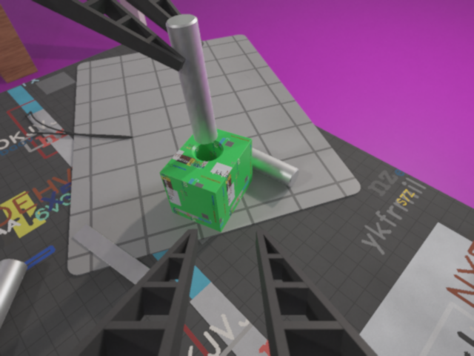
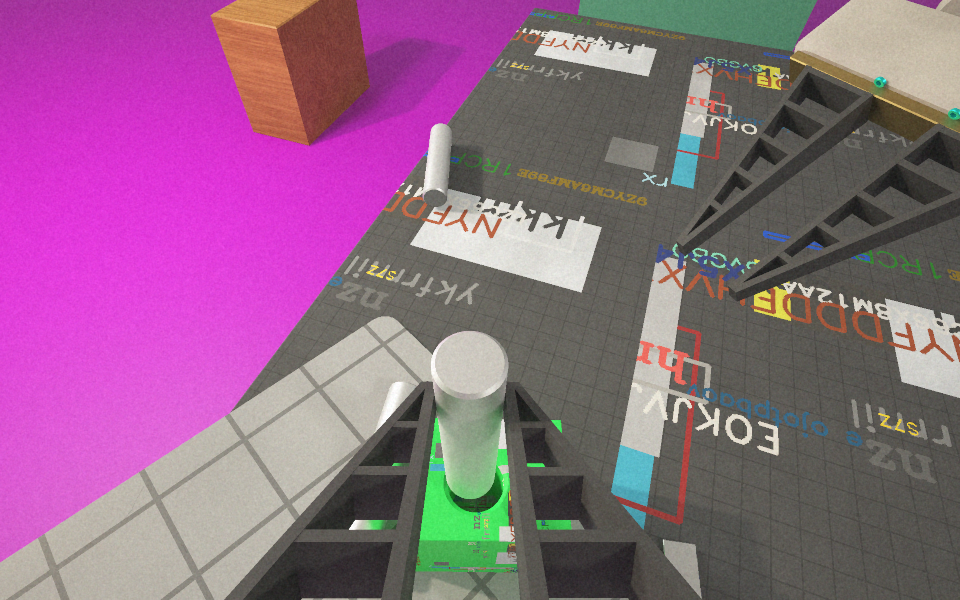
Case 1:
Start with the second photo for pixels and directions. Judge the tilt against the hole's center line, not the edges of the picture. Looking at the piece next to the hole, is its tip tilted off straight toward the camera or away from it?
Its tip is tilted off away from the camera.

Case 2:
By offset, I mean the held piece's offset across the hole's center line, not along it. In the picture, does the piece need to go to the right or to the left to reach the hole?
It needs to go to the right.

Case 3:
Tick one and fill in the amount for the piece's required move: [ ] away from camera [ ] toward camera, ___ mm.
Away from camera, 1.5 mm
